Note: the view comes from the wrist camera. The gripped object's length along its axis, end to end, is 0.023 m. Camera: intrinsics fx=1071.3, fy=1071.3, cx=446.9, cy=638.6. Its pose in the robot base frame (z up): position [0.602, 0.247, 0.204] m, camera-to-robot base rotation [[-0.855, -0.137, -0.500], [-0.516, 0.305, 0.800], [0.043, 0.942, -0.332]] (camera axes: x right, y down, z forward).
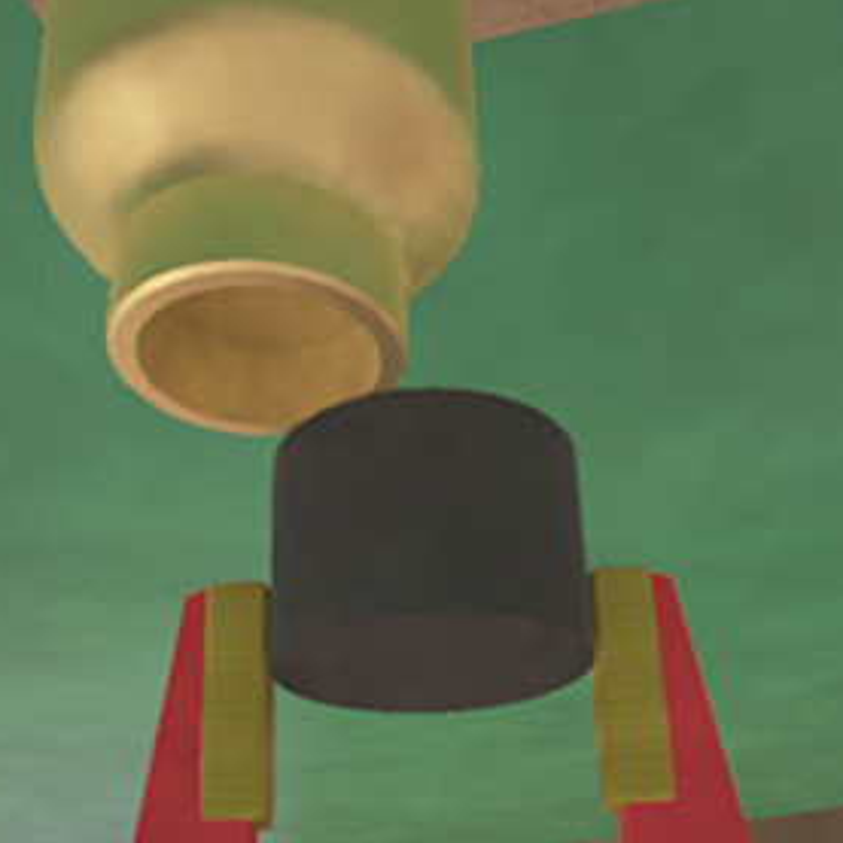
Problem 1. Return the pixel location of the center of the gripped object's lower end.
(424, 469)

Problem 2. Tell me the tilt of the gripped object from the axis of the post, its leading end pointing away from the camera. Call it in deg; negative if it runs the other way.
0

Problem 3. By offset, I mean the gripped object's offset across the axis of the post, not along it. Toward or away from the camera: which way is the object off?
Away from the camera

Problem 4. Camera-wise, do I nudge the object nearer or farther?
nearer

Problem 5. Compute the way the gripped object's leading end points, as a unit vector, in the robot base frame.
[0.00, 0.00, -1.00]

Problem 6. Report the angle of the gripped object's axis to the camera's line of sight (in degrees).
62

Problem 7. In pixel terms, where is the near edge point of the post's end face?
(246, 270)

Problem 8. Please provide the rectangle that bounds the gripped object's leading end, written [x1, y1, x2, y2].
[272, 385, 576, 534]

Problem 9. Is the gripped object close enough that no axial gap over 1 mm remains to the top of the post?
yes

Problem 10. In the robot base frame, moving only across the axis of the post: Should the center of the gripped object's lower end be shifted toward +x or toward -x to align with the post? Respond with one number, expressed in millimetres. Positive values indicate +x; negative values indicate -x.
24

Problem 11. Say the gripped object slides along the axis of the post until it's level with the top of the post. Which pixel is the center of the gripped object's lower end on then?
(424, 468)

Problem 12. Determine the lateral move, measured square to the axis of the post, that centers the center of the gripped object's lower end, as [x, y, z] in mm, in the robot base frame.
[23.7, -10.6, 0.0]

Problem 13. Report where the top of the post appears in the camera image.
(260, 363)

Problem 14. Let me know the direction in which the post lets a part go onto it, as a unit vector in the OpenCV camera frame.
[-0.04, -0.94, 0.33]

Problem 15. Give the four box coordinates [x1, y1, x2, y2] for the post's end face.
[114, 271, 400, 435]
